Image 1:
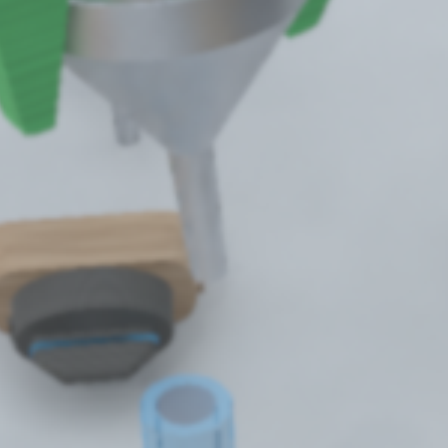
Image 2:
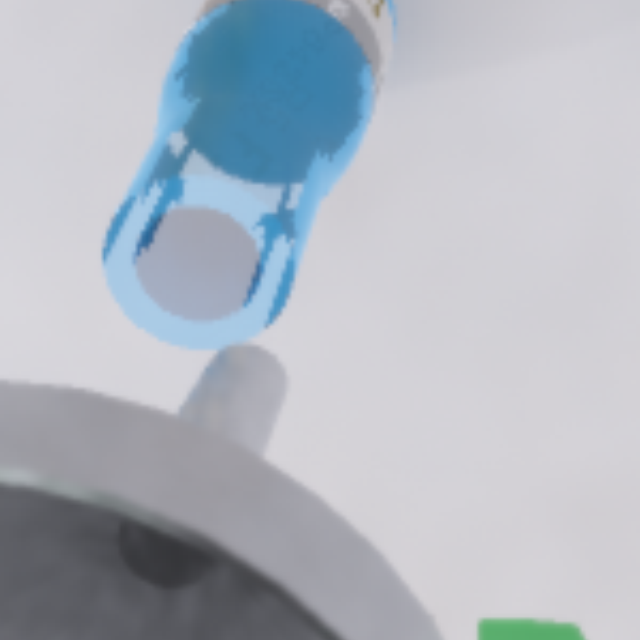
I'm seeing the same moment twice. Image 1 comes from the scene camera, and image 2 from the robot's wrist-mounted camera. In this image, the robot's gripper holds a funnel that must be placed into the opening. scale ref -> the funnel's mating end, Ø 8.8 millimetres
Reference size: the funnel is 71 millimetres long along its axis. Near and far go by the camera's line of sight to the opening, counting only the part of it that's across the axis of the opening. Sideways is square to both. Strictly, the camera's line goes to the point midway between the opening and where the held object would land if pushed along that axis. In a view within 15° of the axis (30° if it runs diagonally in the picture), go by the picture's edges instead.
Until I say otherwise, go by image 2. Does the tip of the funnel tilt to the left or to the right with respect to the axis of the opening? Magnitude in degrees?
4 degrees right
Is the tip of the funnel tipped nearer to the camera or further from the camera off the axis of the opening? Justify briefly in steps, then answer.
Tip at (246, 382)
30 mm back along its center line: (163, 550)
If it were straight, that would be at (181, 584)
The difference has a component of 25.7 px nearer to the camera
At about 11.47 px/mm, that's 25.7 / 11.47 = 2.2 mm
Its back end leans asin(2.2 / 30) = 4° that way, so its tip points further from the camera
Answer: further
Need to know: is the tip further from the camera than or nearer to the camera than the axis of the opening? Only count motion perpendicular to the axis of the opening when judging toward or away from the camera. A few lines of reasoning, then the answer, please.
Image 2: tip at (246, 382), opening at (197, 264)
Image 1: tip at (209, 272), opening at (186, 404)
Let g be the gap along the axis, d the offset away from image 2's camera, and s the offset to the right in image 2
s ≈ 7.7 mm
In image 2 it looks 7.5 mm out along the axis: 0.47 g + 0.88 d - 0.03 s = 7.5
In image 1 it looks 25.1 mm out along the axis: 0.75 g - 0.65 d + 0.14 s = 25.1
Solving: g = 27.1 mm, d = -5.7 mm
Answer: nearer
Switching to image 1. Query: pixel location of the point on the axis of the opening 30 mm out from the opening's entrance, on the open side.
(178, 285)
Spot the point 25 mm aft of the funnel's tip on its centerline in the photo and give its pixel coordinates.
(192, 162)
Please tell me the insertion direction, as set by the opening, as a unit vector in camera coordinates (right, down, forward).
[-0.02, 0.76, 0.65]
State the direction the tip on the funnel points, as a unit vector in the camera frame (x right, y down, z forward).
[0.07, 0.79, 0.61]
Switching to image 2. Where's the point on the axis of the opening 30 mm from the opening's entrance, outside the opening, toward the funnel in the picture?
(134, 421)
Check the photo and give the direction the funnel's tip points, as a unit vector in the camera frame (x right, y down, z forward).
[0.06, -0.56, 0.82]
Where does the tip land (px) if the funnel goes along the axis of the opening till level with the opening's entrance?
(292, 242)
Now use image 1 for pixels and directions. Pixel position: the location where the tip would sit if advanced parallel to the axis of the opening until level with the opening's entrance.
(215, 379)
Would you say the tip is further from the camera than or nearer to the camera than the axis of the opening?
further
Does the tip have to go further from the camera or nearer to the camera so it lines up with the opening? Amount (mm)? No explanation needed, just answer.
7.1 mm nearer
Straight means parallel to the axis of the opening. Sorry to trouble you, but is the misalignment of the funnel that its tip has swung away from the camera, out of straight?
No
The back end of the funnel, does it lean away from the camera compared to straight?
Yes
